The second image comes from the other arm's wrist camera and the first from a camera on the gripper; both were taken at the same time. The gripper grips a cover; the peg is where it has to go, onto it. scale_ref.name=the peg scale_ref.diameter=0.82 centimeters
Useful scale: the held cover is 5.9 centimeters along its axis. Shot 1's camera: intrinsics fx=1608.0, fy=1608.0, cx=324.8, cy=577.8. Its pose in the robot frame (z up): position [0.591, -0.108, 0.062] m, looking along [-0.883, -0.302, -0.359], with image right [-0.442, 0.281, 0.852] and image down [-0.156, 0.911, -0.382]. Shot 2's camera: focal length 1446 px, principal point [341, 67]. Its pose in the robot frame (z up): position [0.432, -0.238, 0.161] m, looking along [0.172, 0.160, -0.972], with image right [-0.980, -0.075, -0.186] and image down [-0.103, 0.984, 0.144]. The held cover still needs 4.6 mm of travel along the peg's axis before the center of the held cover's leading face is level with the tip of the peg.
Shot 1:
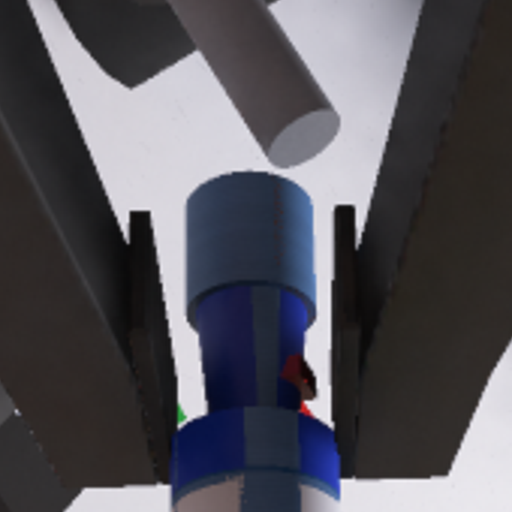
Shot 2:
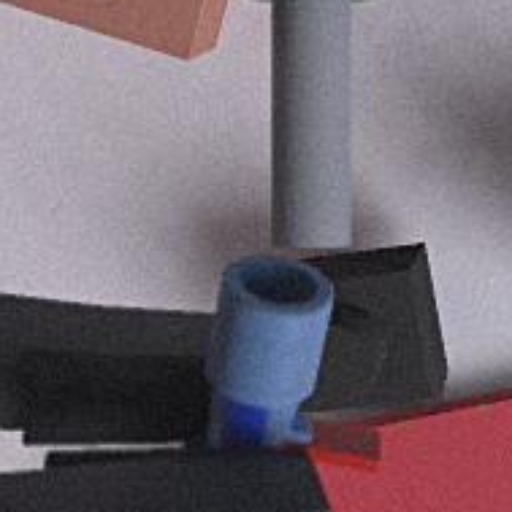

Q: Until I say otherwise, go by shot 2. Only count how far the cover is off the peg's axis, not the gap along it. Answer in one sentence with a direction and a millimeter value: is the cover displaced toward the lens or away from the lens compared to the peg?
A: It is displaced 8.0 mm away from the lens.
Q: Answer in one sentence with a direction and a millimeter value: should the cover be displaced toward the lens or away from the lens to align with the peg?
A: It should be displaced 8.0 mm toward the lens.
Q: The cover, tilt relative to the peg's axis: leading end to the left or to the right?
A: right
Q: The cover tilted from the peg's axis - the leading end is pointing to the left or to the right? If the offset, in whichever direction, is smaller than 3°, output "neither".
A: right
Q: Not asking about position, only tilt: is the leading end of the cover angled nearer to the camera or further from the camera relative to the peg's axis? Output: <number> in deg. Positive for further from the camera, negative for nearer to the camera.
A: -25.7
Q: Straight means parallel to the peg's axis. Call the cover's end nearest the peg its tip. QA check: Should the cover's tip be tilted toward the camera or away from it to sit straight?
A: The tip should be tilted 25.7° away from the camera.
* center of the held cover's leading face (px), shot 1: [249, 206]
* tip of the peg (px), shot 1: [304, 139]
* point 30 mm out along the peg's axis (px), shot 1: [461, 383]
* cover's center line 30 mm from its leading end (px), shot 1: [255, 492]
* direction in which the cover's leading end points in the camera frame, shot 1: [-0.04, -0.93, 0.36]
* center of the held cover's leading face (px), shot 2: [278, 282]
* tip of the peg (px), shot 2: [310, 245]
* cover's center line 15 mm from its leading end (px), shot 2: [255, 397]
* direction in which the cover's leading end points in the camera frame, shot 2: [0.19, -0.91, -0.37]
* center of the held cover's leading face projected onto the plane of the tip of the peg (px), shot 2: [278, 240]
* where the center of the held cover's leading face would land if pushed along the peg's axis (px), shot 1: [226, 170]
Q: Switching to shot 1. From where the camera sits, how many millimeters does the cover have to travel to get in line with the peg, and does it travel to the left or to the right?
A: 8.0 mm, to the right
